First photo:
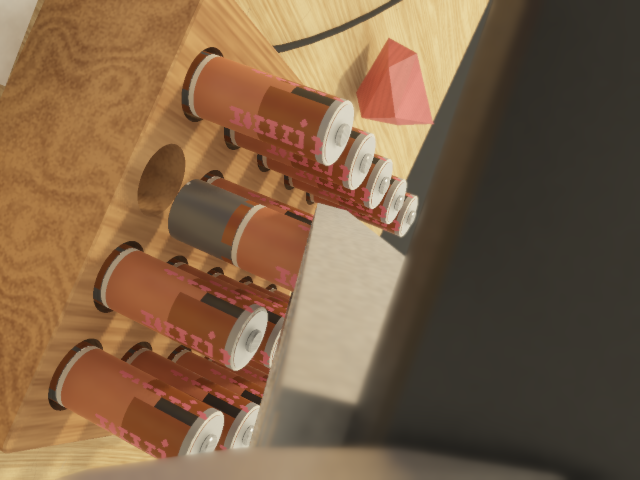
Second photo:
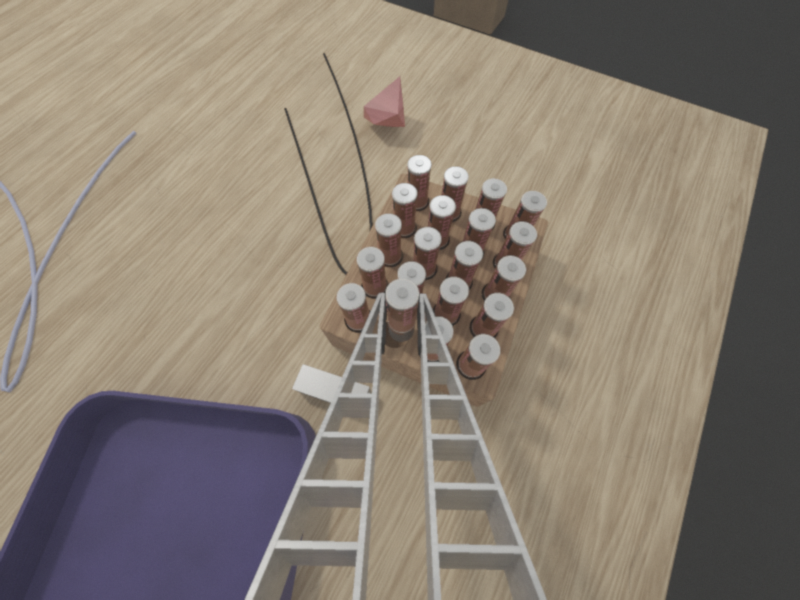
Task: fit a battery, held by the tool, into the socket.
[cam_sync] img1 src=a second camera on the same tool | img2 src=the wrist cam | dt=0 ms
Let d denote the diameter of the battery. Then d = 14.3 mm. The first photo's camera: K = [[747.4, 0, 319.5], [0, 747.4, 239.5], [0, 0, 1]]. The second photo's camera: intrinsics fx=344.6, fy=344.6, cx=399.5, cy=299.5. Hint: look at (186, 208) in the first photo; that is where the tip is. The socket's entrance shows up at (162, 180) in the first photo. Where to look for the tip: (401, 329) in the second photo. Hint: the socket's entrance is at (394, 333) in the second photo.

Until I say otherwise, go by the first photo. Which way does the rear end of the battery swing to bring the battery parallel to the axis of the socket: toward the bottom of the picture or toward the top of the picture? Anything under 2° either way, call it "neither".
neither
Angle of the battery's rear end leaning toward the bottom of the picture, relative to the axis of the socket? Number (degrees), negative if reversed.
0
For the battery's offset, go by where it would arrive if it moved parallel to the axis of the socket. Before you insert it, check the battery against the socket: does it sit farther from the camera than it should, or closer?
Farther
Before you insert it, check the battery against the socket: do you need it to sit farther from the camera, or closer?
Closer
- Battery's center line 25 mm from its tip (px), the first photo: (283, 250)
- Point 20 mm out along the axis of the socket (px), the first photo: (238, 212)
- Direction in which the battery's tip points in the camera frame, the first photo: [-0.88, -0.37, 0.31]
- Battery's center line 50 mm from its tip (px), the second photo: (402, 293)
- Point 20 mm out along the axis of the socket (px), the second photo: (394, 322)
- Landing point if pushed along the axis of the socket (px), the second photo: (401, 333)
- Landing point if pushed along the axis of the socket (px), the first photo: (159, 197)
